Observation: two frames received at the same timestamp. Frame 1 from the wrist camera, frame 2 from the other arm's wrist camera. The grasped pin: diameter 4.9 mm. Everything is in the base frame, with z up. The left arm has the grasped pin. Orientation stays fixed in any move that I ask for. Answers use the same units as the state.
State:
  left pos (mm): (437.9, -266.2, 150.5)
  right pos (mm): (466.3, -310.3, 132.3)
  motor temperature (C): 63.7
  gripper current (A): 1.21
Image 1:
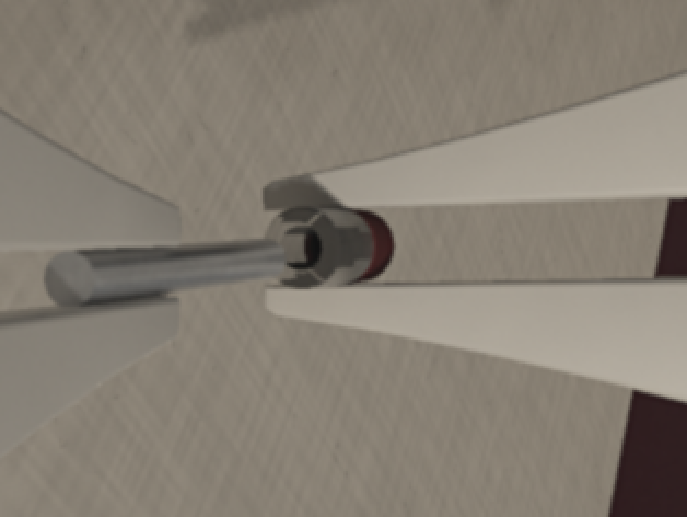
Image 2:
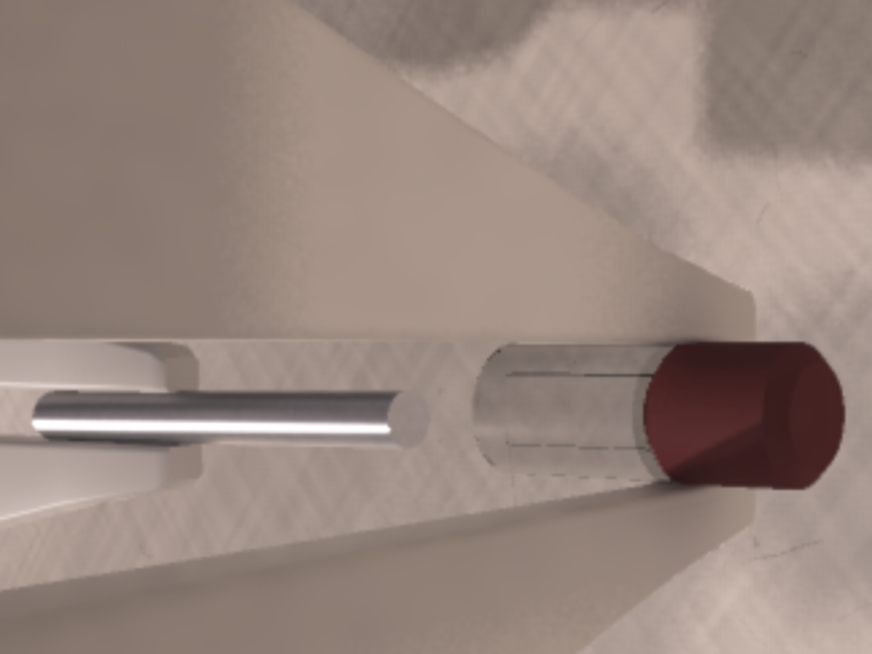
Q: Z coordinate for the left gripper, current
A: 150.5
